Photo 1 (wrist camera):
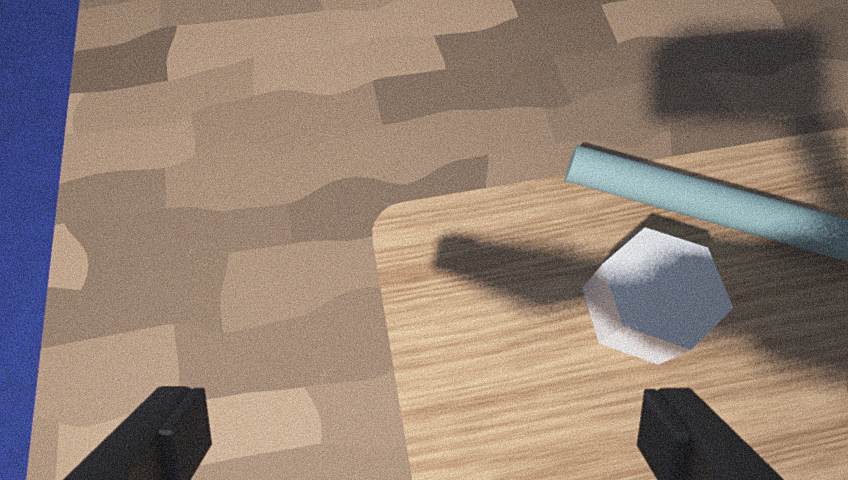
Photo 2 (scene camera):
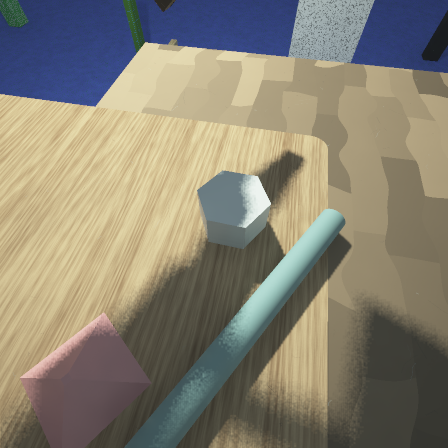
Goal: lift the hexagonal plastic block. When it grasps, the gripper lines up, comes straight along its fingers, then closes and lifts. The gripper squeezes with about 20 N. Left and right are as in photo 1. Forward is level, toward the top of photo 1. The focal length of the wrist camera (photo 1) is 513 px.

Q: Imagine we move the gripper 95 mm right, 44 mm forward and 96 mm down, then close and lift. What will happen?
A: It's held firmly, and lifts cleanly.

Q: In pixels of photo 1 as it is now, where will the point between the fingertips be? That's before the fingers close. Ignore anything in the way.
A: [660, 323]

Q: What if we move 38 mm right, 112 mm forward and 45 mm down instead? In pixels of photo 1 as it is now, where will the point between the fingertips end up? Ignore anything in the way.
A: [526, 106]

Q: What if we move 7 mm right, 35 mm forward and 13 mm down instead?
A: [451, 271]

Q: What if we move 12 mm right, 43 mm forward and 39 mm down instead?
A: [462, 278]

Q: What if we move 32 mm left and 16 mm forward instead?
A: [270, 334]
